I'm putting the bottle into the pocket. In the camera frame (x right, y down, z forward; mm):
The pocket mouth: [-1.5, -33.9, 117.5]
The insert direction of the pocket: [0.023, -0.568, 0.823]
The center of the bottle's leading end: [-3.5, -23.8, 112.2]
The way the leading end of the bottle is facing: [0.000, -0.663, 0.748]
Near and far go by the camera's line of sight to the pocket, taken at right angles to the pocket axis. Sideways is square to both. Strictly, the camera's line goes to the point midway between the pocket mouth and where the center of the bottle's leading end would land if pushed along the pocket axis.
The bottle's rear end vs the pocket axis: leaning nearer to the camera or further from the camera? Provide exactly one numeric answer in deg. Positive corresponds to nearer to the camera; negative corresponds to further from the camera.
-6.7

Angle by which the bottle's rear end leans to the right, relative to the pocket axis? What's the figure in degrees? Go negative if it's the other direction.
2.2

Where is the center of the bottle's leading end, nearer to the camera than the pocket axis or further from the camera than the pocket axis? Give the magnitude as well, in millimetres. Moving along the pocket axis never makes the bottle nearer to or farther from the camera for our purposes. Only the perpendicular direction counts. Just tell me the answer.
Further, 5.5 mm

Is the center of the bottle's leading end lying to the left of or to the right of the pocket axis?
Left
